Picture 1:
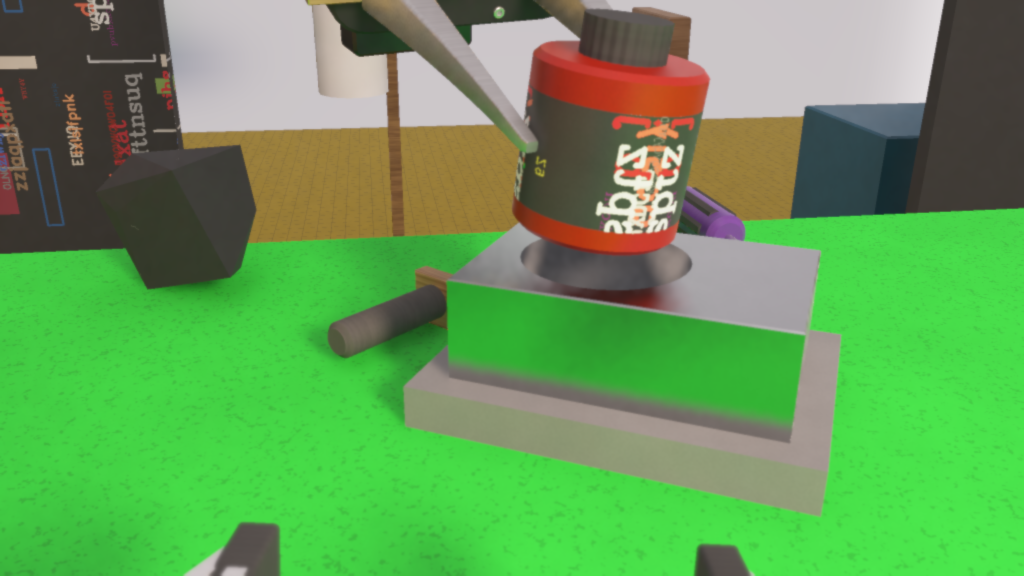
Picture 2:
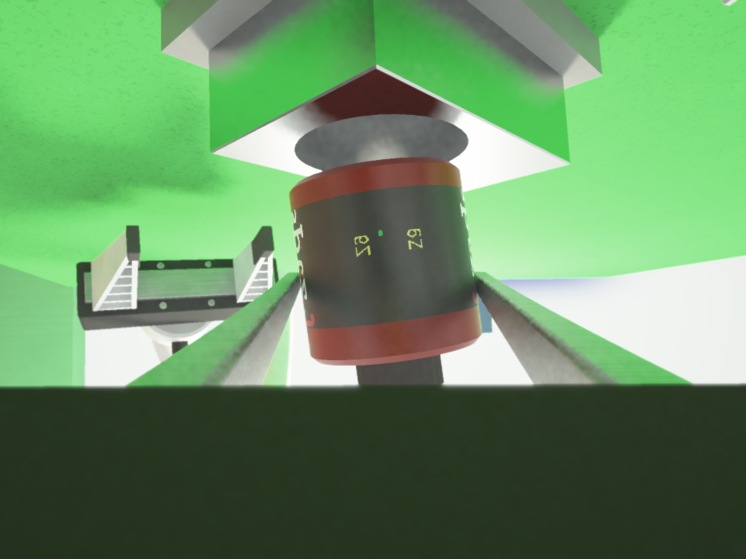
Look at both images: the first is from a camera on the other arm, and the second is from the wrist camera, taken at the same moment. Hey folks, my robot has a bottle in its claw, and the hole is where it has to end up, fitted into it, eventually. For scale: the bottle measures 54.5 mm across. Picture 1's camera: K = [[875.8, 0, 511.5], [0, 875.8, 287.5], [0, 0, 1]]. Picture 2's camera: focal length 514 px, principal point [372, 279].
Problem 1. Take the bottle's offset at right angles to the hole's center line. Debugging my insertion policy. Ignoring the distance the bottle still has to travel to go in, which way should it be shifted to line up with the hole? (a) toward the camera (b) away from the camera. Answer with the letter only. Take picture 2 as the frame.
b

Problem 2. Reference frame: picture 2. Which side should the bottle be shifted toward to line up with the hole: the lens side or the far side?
the far side

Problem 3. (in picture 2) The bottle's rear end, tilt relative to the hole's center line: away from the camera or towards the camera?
Away

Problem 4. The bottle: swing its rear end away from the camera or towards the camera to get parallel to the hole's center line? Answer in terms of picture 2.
Towards

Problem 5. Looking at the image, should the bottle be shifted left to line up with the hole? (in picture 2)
No

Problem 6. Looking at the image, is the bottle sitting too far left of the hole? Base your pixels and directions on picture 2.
Yes
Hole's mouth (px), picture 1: [605, 257]
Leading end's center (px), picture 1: [592, 224]
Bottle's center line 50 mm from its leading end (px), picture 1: [619, 73]
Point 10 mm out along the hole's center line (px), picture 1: [606, 229]
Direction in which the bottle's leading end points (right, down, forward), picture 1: [-0.13, 0.90, 0.42]
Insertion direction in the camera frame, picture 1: [-0.01, 0.93, 0.37]
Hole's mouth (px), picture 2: [381, 150]
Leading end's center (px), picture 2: [373, 178]
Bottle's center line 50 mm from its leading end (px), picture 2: [394, 334]
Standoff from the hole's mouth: 11 mm
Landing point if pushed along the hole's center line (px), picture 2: [372, 146]
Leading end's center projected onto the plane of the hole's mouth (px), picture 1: [591, 255]

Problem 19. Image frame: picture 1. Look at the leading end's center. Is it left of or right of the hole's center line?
Left

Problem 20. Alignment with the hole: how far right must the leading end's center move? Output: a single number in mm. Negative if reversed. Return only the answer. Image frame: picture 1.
5

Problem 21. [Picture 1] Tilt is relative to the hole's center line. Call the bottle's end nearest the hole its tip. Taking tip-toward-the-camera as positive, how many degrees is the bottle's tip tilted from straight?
-2.0 degrees

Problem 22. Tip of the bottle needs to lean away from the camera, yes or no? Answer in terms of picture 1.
No
